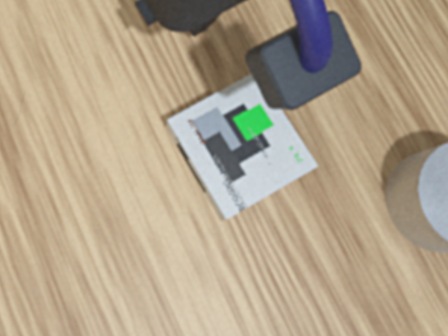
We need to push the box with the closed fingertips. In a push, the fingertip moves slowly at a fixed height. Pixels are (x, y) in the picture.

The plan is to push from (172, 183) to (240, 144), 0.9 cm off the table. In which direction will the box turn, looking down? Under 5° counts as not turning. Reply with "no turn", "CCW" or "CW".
no turn
